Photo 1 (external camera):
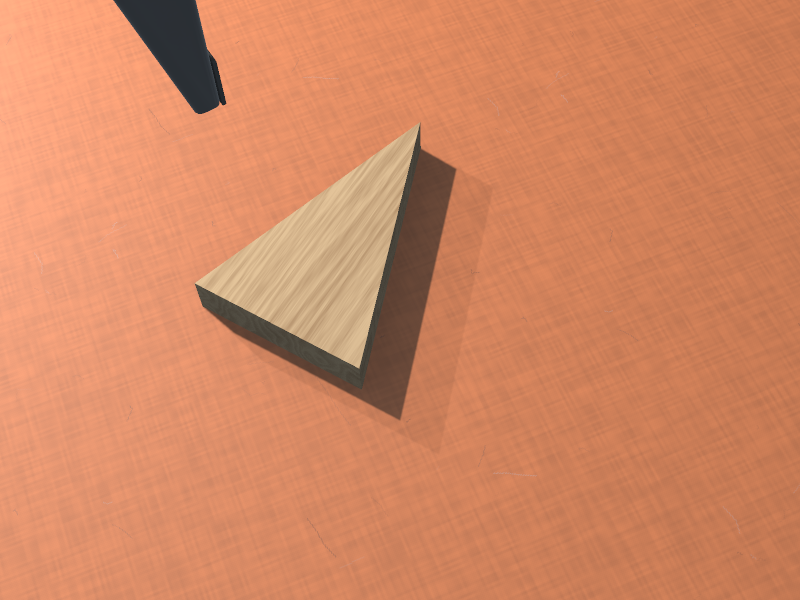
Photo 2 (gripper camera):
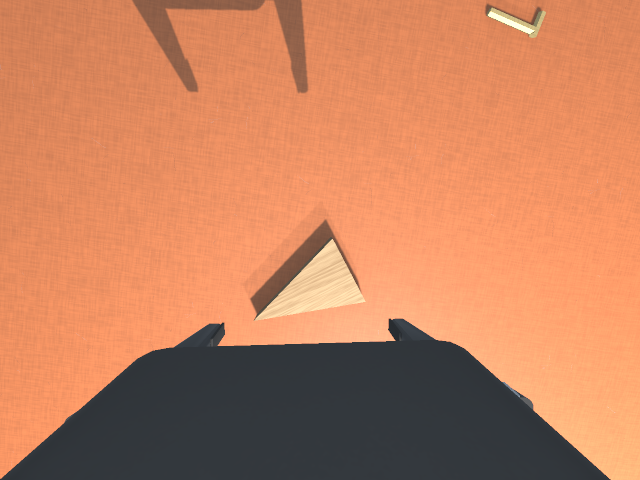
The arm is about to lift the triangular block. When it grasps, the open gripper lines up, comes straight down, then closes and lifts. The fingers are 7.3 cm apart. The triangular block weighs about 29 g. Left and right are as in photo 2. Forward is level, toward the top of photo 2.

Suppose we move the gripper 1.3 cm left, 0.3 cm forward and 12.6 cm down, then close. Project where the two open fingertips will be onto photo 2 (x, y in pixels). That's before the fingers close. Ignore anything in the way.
[252, 264] and [334, 263]

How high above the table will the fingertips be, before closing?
0.7 cm

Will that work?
No
